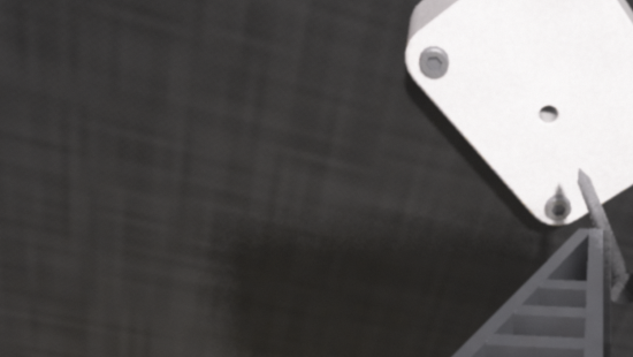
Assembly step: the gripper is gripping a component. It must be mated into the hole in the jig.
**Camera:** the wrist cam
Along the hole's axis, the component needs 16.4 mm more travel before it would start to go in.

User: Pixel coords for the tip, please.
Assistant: [579, 168]
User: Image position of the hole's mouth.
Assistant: [548, 115]
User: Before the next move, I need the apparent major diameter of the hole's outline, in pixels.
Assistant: 19
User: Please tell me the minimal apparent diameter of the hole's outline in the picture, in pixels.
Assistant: 17
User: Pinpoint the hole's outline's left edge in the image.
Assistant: [539, 117]
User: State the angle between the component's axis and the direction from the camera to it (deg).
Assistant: 39
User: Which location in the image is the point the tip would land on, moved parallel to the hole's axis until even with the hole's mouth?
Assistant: [571, 124]
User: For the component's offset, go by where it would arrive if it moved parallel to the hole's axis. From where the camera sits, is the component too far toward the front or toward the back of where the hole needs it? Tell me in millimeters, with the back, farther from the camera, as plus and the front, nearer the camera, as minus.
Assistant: +3 mm
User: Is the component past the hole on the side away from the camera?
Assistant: Yes
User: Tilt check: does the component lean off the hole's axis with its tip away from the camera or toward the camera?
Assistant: Toward
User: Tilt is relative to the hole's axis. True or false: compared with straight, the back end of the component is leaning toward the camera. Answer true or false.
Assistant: false
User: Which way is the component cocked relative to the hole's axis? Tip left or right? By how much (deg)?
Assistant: 7° left
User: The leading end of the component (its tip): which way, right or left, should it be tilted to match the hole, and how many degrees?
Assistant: Right, 7°
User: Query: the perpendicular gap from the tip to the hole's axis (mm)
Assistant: 5
